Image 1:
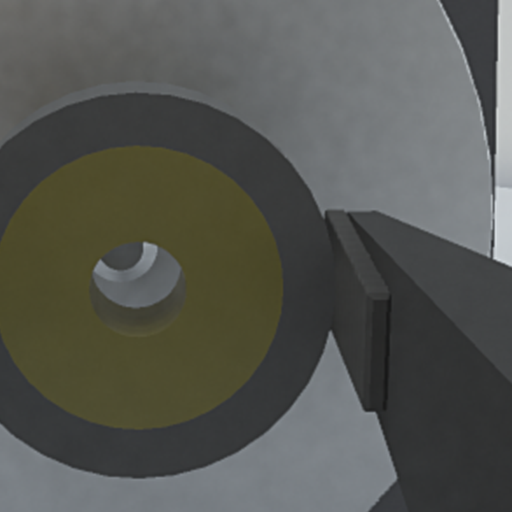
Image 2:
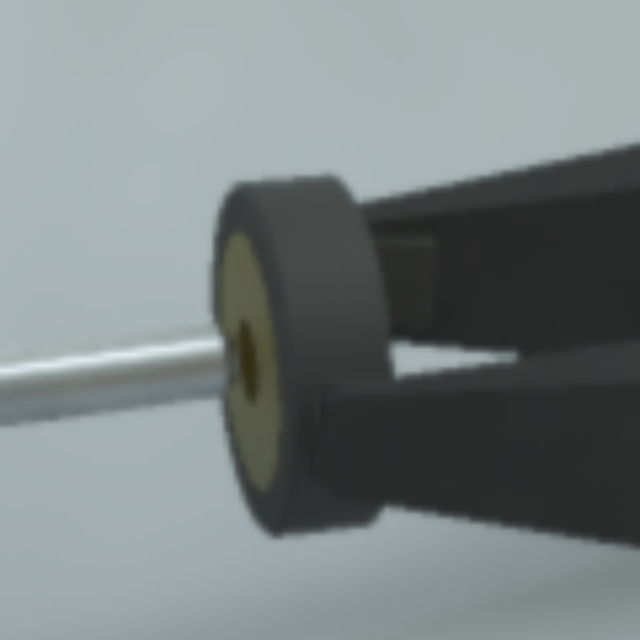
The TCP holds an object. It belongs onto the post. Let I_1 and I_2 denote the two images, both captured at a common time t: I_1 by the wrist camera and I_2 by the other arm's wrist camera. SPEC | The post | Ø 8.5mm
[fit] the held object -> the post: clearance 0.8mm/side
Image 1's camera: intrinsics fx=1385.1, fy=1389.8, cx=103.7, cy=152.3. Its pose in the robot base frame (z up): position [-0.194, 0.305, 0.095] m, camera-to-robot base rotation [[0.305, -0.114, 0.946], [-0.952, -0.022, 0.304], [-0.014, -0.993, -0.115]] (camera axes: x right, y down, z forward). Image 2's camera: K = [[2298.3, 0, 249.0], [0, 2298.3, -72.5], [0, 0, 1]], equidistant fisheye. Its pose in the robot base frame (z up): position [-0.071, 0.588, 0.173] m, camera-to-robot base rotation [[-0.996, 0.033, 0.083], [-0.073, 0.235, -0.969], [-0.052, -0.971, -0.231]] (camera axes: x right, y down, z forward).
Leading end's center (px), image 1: (136, 263)
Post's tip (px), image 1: (120, 248)
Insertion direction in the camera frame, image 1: [0.01, -0.12, 0.99]
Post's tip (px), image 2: (232, 358)
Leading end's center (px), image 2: (248, 361)
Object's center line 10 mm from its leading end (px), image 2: (332, 352)
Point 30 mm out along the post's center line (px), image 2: (485, 320)
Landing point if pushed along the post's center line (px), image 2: (229, 363)
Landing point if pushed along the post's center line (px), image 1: (135, 260)
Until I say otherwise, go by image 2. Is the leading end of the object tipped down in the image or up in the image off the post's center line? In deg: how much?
Up, 2 deg
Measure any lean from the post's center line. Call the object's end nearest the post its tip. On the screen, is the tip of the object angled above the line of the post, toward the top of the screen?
Yes
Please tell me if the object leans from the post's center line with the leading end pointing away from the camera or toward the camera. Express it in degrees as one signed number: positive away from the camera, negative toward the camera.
-1
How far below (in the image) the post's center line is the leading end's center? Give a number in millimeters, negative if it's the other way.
1
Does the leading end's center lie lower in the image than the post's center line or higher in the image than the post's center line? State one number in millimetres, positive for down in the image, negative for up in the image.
1
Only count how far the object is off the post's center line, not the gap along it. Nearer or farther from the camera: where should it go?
nearer
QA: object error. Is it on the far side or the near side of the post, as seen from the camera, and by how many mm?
Far side, 2 mm
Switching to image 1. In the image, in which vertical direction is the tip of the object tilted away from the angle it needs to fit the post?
Up
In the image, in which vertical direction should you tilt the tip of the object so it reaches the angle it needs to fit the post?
Down
